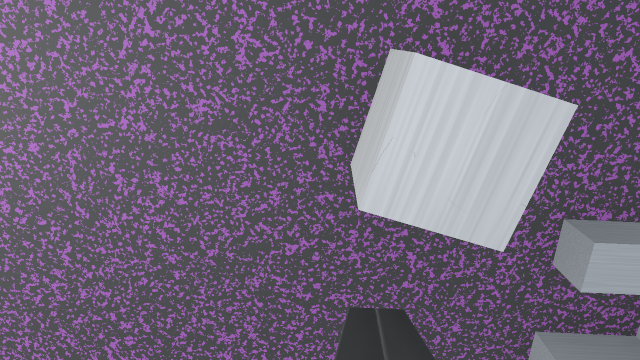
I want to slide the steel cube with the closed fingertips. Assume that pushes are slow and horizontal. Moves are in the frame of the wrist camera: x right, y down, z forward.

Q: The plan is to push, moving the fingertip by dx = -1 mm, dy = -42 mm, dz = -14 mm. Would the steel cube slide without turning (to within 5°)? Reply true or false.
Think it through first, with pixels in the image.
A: The push goes from (374, 322) to (379, 141).
In the image, it goes mostly up.
The center of mass is at (441, 140).
The push's line passes left of the center of mass.
Pushing up, left of the center of mass, turns it clockwise.
Answer: false

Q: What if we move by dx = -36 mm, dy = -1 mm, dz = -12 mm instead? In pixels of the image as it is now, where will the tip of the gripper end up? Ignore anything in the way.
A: (209, 338)

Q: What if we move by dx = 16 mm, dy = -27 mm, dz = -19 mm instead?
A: (473, 215)
